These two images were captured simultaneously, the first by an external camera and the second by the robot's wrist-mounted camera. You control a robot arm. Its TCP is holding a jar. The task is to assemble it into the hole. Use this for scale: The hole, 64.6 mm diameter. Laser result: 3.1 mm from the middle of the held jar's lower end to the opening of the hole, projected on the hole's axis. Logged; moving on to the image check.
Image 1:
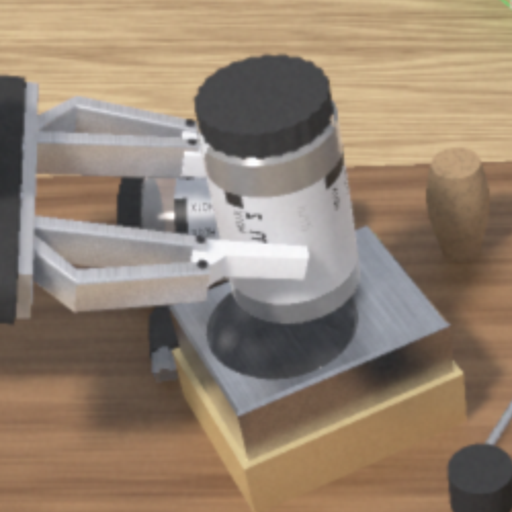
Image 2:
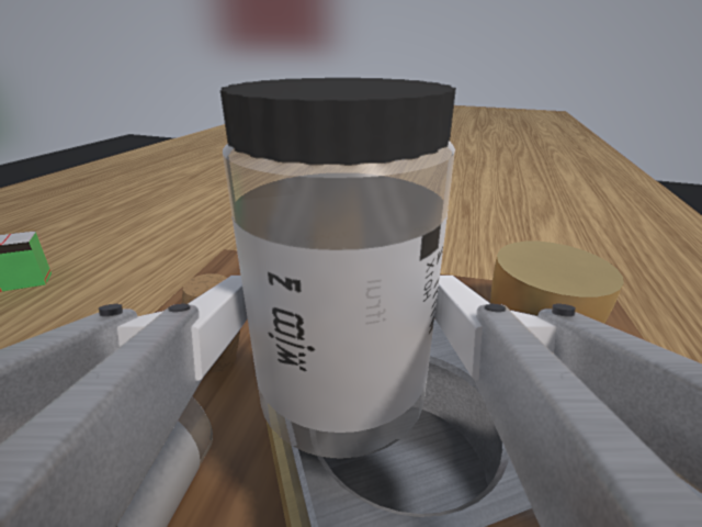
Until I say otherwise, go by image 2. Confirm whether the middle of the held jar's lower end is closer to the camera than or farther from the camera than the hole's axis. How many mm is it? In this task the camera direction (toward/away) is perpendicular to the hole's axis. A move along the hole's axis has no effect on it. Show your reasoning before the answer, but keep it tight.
Image 2: bottom at (342, 388), hole at (407, 416)
Image 1: bottom at (296, 282), hole at (282, 324)
Let g be the gap along the axis, d the offset away from image 2's camera, and s the offset to the right in image 2
s ≈ -23.6 mm
In image 2 it looks 5.2 mm out along the axis: 0.66 g + 0.74 d + 0.09 s = 5.2
In image 1 it looks 10.1 mm across the axis (right is positive): 0.99 d - 0.13 s = 10.1
Solving: g = 3.1 mm, d = 7.1 mm
=> farther, 7.1 mm

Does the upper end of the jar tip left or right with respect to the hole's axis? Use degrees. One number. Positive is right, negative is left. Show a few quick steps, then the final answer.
Bottom at (342, 388)
50 mm back along its center line: (341, 270)
If it were straight, that would be at (344, 269)
The difference has a component of 2.9 px left
At about 3.24 px/mm, that's 2.9 / 3.24 = 0.9 mm
Its upper end leans asin(0.9 / 50) = 1° that way, so its bottom points right
=> -1

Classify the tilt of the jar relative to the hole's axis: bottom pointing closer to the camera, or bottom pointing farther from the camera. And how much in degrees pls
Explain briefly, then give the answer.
If it were straight, the jar would be seen about 44° from end-on
It's seen about 44° from end-on
Its upper end leans 44 - 44 = 0°
=> 0 deg

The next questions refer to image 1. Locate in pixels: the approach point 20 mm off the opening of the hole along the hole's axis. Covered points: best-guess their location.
(275, 291)

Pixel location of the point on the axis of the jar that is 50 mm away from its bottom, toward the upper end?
(280, 194)

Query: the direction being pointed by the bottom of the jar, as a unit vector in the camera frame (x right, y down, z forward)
[0.11, 0.67, 0.73]

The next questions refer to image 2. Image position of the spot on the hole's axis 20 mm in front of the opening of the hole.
(412, 373)

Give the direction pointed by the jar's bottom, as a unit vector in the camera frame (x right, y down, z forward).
[0.00, 0.88, 0.48]

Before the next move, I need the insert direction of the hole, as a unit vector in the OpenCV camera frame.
[-0.02, 0.88, 0.48]

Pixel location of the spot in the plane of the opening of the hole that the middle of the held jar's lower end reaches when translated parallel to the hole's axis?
(342, 395)

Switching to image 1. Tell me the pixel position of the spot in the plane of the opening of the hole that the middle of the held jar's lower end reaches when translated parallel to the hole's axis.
(297, 287)

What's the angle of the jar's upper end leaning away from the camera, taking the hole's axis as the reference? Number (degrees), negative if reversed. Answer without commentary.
1
